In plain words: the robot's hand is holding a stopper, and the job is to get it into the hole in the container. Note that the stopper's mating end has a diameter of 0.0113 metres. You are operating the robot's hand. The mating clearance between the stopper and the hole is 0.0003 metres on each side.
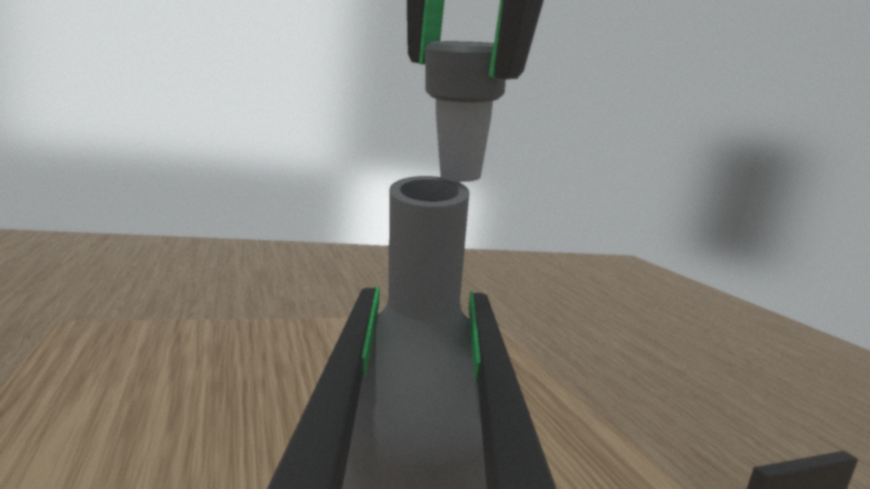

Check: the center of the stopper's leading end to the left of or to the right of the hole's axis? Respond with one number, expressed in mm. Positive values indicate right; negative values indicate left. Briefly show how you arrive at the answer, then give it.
Tip at (460, 175), hole at (429, 189)
Gap along the axis ≈ 0.4 mm
Pushed straight in, it lands at (460, 177)
Its miss has a component of 30.0 px right
Scale that way ≈ 4.85 px/mm
Offset = 30.0 / 4.85 = 6.2 mm
Answer: 6.2
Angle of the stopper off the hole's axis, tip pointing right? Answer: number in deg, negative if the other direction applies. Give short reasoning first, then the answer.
Tip at (460, 175)
20 mm back along its center line: (465, 77)
If it were straight, that would be at (468, 78)
The difference has a component of 2.7 px left
At about 5.13 px/mm, that's 2.7 / 5.13 = 0.5 mm
Its back end leans asin(0.5 / 20) = 1° that way, so its tip points right
Answer: 1
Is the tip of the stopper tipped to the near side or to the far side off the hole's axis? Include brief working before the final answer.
If it were straight, the stopper would be seen about 70° from end-on
It's seen about 72° from end-on
Its back end leans 72 - 70 = 2° to the far side, so its tip points to the near side
Answer: Near side
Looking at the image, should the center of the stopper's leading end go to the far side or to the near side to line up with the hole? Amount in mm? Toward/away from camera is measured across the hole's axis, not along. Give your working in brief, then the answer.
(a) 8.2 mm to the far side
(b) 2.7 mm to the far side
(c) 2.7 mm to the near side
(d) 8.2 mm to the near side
Tip at (460, 175), hole at (429, 189)
Gap along the axis ≈ 0.4 mm
Pushed straight in, it lands at (460, 177)
Its miss has a component of 14.5 px to the far side
Scale that way ≈ 1.77 px/mm
Offset = 14.5 / 1.77 = 8.2 mm
Answer: d
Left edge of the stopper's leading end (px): (440, 174)
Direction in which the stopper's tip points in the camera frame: [-0.03, 0.90, 0.43]
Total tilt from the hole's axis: 3°
